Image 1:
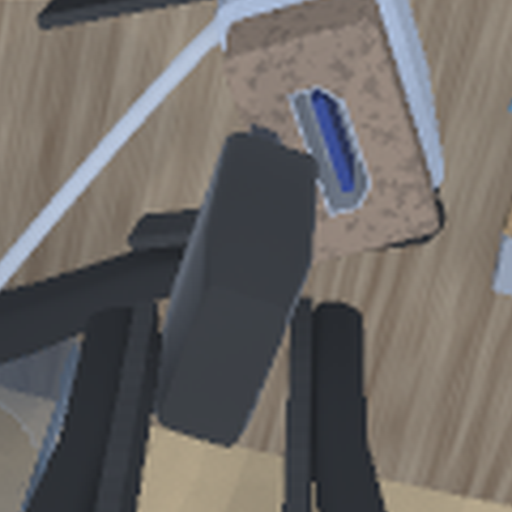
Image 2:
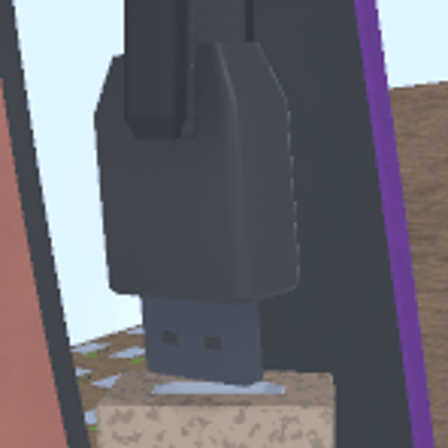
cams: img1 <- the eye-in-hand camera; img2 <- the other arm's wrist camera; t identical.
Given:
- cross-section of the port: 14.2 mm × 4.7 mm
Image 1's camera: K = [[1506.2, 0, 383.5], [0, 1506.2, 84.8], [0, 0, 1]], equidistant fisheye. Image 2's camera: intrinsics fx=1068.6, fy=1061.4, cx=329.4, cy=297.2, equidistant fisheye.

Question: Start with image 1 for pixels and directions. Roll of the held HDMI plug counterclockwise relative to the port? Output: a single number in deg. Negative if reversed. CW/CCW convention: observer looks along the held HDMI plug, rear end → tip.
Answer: -36.2

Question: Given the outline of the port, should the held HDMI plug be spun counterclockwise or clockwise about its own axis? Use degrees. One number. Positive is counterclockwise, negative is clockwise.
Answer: 36.2

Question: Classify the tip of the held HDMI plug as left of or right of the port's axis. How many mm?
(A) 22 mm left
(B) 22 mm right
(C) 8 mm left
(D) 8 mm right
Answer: C

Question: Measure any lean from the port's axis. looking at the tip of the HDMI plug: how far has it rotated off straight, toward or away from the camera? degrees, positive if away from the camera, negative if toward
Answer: +3.1°

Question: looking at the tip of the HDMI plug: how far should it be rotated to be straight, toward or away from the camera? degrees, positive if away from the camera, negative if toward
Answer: -3.1°

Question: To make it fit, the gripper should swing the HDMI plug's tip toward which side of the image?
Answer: Left

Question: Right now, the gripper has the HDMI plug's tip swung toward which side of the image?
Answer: Right

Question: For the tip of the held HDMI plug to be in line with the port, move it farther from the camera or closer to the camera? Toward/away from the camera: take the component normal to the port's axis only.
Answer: Closer

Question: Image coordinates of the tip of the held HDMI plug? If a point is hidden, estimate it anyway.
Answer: [251, 188]

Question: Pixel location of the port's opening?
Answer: [333, 150]

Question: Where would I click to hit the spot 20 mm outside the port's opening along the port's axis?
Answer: [336, 251]

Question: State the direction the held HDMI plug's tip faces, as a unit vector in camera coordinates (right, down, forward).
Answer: [0.00, -0.38, 0.93]

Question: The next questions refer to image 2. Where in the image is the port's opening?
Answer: [219, 388]

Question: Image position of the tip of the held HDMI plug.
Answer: [209, 375]

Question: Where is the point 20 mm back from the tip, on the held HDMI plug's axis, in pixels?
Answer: [193, 185]

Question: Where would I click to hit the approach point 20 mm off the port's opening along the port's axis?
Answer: [216, 212]

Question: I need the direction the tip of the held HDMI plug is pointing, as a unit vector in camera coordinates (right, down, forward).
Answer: [0.06, 0.98, 0.19]

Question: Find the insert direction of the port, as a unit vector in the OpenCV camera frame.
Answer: [0.00, 0.99, 0.17]

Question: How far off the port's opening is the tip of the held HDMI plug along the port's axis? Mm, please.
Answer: 4 mm

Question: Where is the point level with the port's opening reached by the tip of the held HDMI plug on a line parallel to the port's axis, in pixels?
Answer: [210, 408]

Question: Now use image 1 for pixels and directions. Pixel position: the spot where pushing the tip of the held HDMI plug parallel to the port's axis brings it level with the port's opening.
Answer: [252, 171]
